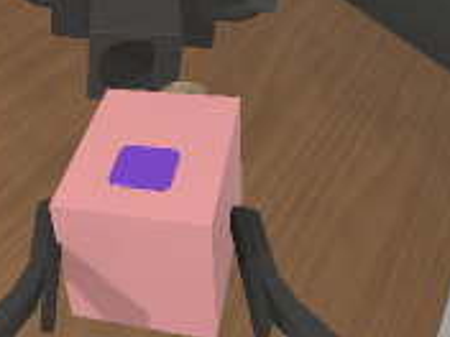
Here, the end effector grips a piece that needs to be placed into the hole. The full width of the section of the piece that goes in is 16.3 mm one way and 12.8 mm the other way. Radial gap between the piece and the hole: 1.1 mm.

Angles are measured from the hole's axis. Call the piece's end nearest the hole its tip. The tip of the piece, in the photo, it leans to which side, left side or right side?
right

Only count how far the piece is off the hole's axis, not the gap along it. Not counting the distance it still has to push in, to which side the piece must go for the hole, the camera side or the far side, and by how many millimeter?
To the camera side, 2.8 mm.

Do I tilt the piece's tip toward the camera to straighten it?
Yes.

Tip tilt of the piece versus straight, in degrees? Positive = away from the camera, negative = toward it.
+9°

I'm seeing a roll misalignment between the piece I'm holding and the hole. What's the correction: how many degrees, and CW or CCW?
10° CW

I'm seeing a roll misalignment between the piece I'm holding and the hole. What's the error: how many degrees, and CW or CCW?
10° CCW

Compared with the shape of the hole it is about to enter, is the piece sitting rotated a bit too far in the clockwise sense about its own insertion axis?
No

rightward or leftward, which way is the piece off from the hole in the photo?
rightward

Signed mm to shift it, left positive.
12.5 mm

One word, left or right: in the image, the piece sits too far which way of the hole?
right
